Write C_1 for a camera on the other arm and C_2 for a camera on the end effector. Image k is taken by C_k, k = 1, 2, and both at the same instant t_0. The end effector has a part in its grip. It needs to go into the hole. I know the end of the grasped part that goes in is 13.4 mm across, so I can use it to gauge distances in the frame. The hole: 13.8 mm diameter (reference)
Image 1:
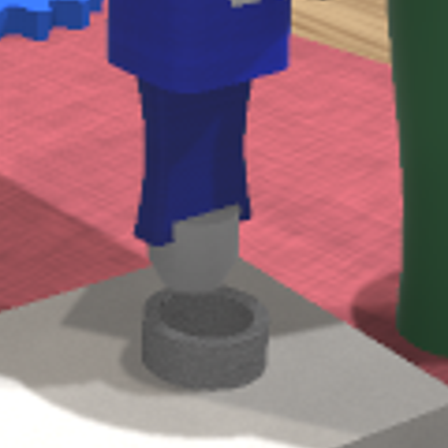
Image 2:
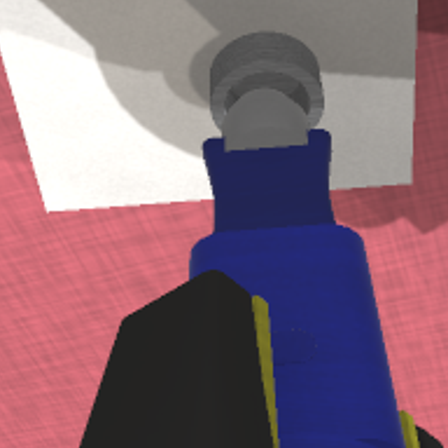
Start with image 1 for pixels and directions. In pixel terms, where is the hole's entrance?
(206, 313)

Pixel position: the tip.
(191, 279)

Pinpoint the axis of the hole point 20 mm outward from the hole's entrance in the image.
(214, 193)

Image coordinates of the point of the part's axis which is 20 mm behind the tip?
(194, 156)

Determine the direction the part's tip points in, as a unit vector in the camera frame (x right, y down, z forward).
[0.05, 0.93, 0.37]

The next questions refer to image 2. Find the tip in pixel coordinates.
(263, 111)

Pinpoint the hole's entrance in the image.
(267, 106)

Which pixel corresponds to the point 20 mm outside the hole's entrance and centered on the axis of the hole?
(276, 197)

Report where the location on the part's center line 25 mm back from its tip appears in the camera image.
(274, 229)

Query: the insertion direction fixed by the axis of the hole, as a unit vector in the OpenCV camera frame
[0.00, -0.56, 0.83]

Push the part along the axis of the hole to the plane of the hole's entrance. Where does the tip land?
(261, 92)

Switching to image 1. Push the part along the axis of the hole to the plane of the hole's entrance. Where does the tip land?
(190, 306)

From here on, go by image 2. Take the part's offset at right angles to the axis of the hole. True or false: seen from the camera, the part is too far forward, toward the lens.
True

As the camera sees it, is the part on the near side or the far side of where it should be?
the near side

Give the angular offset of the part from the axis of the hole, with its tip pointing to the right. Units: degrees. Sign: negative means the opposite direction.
0.0

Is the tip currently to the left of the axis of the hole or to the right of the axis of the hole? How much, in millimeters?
0.7 mm left

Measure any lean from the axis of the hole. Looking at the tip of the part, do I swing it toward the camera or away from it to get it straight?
Toward

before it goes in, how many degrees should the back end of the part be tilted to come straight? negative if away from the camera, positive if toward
-2.9°

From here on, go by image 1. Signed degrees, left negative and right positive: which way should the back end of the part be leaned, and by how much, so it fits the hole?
+1.9°

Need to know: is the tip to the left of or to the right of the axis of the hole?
left

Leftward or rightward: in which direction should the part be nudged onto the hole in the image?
Rightward

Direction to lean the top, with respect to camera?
Toward the camera.

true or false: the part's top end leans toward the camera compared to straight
false
